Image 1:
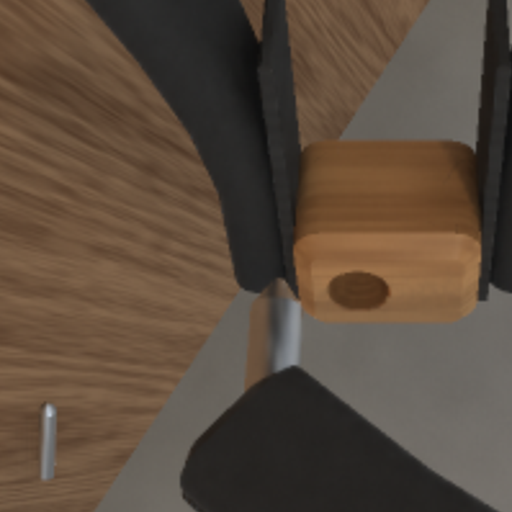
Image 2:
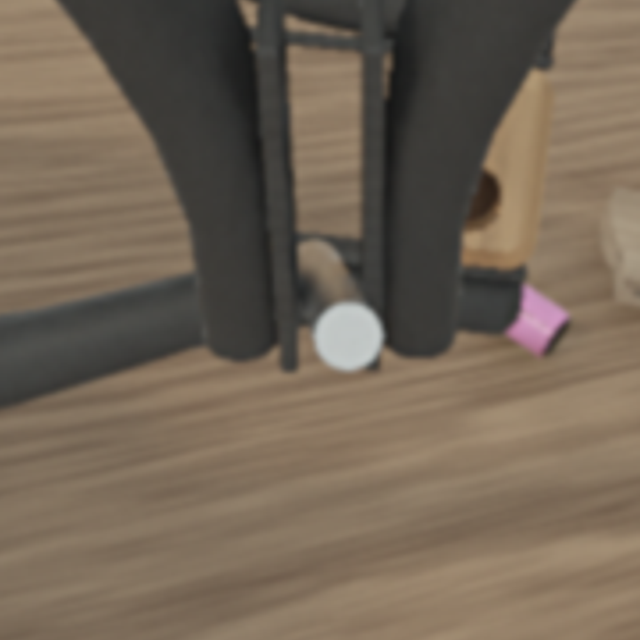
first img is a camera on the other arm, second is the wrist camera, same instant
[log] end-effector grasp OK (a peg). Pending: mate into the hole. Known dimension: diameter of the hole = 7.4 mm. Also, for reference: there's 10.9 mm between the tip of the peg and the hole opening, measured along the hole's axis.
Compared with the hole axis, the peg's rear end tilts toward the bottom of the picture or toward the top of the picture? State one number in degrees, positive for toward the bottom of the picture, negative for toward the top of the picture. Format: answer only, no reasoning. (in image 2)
1.8
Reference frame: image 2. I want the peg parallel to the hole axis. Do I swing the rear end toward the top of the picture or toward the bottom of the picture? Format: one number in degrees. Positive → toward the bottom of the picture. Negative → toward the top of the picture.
-1.8
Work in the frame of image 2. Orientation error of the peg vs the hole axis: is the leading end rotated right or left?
left
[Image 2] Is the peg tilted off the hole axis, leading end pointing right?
no
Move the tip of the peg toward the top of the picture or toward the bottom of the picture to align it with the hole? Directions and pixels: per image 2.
up
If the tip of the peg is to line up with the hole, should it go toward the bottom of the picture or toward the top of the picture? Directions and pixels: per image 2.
up
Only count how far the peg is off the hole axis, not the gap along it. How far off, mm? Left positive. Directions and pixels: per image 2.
16.5 mm
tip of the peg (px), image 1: (278, 281)
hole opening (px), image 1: (358, 292)
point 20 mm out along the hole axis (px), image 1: (354, 435)
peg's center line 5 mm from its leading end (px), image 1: (276, 324)
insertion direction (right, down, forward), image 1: [0.00, -0.84, 0.54]
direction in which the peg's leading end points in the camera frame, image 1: [0.02, -0.92, 0.39]
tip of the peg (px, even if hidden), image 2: (312, 261)
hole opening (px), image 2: (468, 198)
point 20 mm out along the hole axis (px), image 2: (469, 213)
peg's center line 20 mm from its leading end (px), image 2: (327, 292)
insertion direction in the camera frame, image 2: [0.06, -0.27, 0.96]
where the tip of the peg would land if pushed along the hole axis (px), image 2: (321, 251)
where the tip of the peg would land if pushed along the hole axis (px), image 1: (284, 202)
